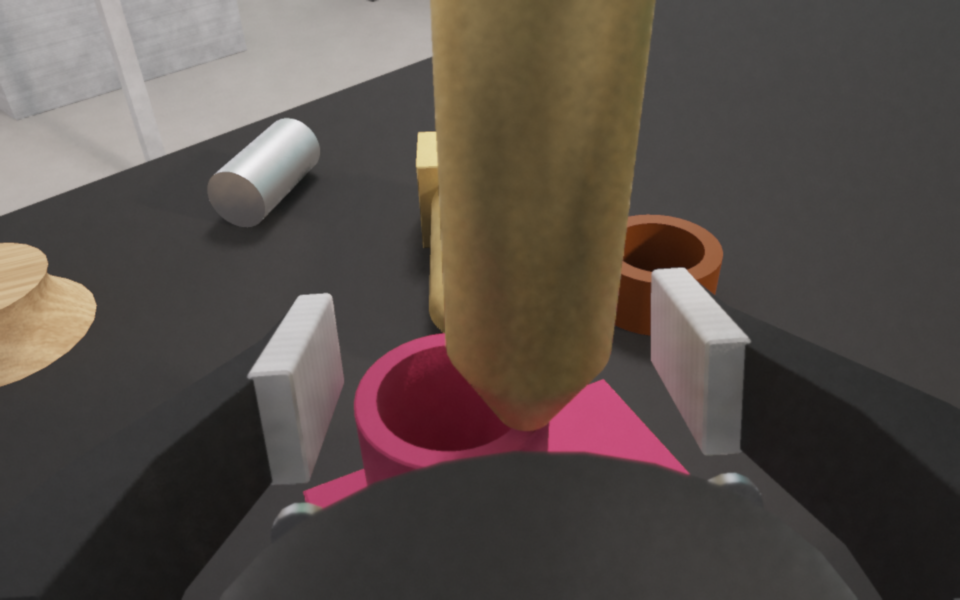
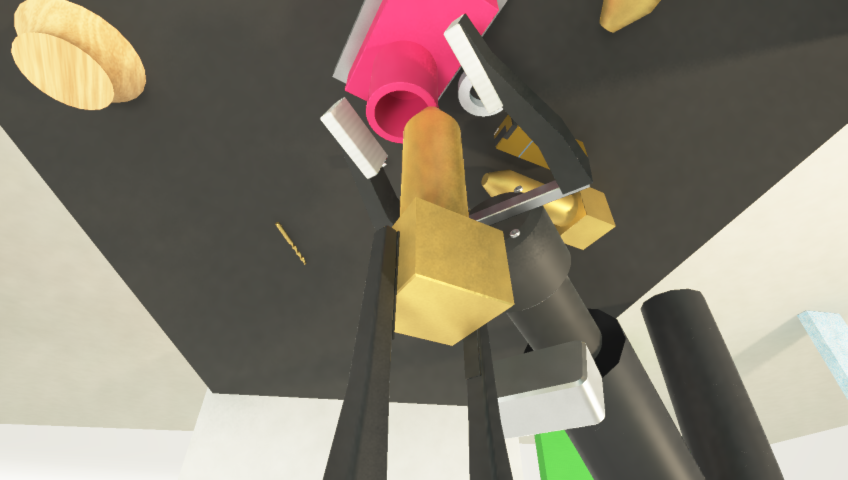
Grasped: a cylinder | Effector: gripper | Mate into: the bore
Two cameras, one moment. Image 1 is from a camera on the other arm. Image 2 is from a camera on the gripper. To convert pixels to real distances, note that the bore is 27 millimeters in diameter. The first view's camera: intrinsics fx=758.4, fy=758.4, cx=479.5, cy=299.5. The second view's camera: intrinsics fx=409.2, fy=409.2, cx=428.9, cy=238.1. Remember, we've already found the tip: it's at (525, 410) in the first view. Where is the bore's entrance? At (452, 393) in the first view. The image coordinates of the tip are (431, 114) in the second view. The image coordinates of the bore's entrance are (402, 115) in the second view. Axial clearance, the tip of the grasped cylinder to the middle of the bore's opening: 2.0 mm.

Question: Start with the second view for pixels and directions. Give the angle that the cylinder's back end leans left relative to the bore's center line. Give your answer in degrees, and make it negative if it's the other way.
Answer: -1

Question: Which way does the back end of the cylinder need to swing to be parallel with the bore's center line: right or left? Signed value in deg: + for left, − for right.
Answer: 1

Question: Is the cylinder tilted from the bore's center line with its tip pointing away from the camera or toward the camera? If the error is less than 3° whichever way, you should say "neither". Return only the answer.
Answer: neither

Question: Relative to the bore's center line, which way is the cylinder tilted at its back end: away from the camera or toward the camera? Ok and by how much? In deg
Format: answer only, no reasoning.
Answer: 1° toward

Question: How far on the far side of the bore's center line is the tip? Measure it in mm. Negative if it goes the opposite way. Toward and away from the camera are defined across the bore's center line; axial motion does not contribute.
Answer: -2.4

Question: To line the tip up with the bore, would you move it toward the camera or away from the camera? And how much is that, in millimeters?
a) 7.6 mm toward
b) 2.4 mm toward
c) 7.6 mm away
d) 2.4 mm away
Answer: d

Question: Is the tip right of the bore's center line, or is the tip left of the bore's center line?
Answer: right
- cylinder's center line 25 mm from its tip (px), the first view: (529, 291)
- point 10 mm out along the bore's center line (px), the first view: (449, 351)
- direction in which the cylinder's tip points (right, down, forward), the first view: [0.01, 0.80, 0.60]
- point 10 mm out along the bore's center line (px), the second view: (401, 128)
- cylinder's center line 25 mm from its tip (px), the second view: (432, 148)
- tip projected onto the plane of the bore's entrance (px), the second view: (431, 112)
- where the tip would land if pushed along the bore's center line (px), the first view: (525, 418)
